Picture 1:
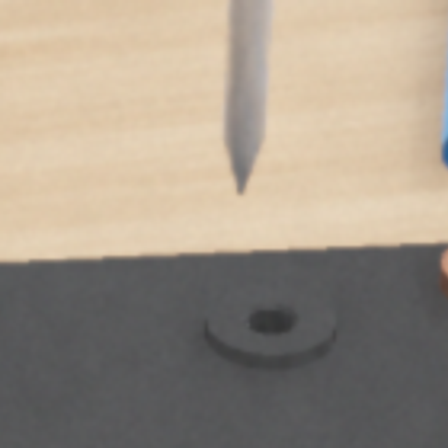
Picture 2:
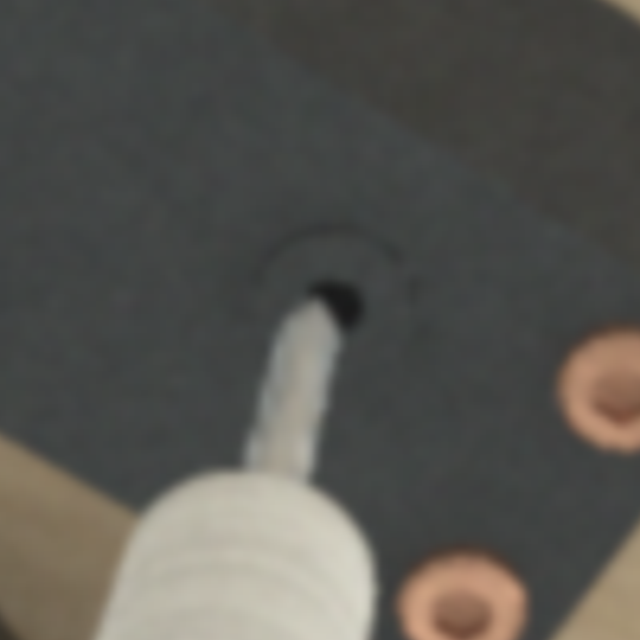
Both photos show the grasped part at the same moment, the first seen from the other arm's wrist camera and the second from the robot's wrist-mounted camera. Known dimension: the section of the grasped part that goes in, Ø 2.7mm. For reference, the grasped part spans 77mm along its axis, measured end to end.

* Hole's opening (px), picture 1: x=270, y=318
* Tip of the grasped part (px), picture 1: x=240, y=193
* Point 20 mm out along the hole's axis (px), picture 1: x=289, y=26
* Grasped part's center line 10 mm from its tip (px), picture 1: x=248, y=45
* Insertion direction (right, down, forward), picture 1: [0.03, 0.74, 0.67]
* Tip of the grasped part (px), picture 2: x=316, y=304
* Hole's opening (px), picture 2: x=334, y=307
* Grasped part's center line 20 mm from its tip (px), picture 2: x=270, y=493
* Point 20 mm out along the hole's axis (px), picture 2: x=294, y=484
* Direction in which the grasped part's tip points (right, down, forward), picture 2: [0.00, -0.34, 0.94]
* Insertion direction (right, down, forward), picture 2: [0.00, -0.34, 0.94]
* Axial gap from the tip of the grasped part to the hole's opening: 7.5 mm
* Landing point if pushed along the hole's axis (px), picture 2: x=330, y=247
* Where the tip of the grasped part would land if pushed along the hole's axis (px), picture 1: x=235, y=296

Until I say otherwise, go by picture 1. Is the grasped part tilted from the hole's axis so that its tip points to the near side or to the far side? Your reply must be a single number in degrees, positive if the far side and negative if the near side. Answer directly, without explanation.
0

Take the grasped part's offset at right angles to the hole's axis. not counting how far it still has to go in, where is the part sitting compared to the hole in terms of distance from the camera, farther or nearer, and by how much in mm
farther, 2.4 mm
